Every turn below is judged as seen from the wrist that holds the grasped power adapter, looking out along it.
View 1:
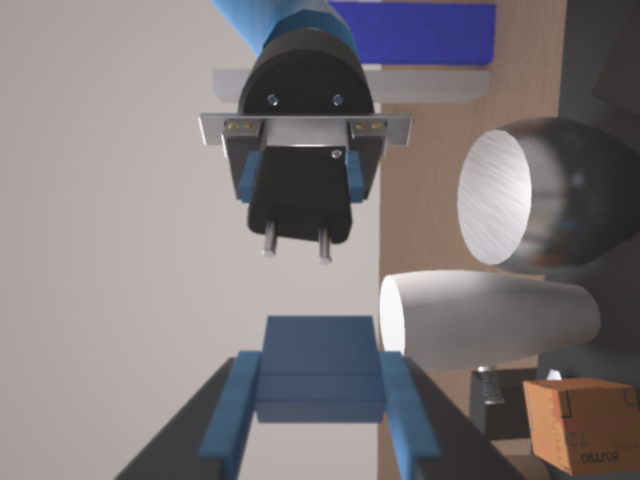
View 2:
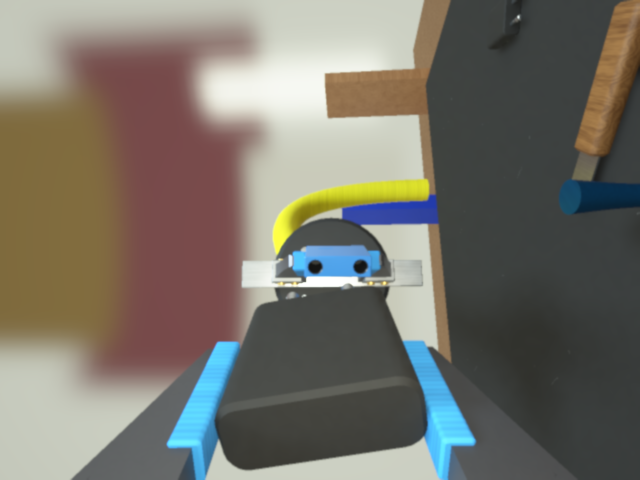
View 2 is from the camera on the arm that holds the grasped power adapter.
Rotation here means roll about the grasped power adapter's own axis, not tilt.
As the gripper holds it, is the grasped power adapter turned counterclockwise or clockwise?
Counterclockwise
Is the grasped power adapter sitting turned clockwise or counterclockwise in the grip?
Counterclockwise
